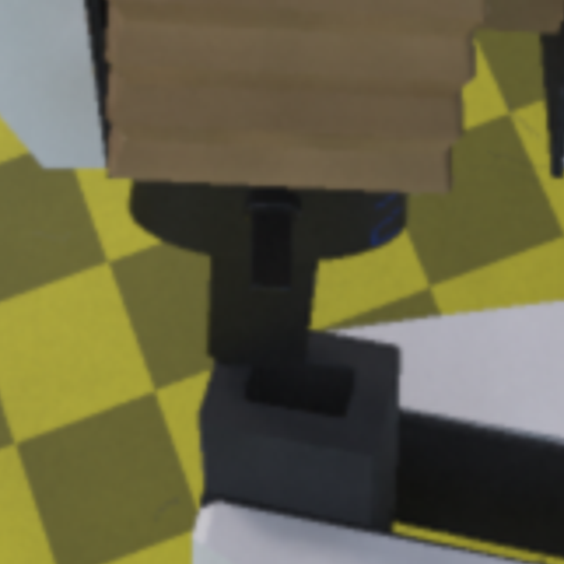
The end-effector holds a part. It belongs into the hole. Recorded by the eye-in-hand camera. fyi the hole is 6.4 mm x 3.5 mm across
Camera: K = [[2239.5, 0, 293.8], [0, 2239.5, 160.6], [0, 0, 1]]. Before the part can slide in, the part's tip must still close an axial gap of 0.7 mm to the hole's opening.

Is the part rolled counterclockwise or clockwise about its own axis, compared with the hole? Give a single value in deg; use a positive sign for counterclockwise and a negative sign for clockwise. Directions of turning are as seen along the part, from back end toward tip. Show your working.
Across its tip, its midline runs from [220, 349] to [289, 352]
Matched to the hole, that would run from [221, 343] to [289, 359]
So it's rolled about 13° counterclockwise
Answer: +13
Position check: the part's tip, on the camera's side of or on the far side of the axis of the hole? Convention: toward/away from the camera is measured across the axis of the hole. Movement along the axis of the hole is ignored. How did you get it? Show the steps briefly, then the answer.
Tip at [255, 351], hole at [300, 383]
Gap along the axis ≈ 0.7 mm
Pushed straight in, it lands at [255, 357]
Its miss has a component of 27.8 px away from the camera
Scale that way ≈ 13.47 px/mm
Offset = 27.8 / 13.47 = 2.1 mm
Answer: far side
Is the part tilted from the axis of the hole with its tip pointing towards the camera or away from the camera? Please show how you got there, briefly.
If it were straight, the part would be seen about 35° from end-on
It's seen about 31° from end-on
Its back end leans 35 - 31 = 4° towards the camera, so its tip points away from the camera
Answer: away
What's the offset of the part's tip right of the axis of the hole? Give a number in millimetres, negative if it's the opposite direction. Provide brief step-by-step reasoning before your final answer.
Tip at [255, 351], hole at [300, 383]
Gap along the axis ≈ 0.7 mm
Pushed straight in, it lands at [255, 357]
Its miss has a component of 43.7 px left
Scale that way ≈ 16.26 px/mm
Offset = 43.7 / 16.26 = 2.7 mm
Answer: -2.7
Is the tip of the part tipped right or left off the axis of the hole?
left
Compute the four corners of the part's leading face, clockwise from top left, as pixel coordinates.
[221, 333], [290, 336], [289, 368], [220, 365]
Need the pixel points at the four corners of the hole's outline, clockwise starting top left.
[256, 350], [357, 369], [345, 417], [242, 397]
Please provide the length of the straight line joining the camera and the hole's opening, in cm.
13.8 cm
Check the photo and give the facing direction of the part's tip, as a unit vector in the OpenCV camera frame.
[-0.06, 0.58, 0.81]
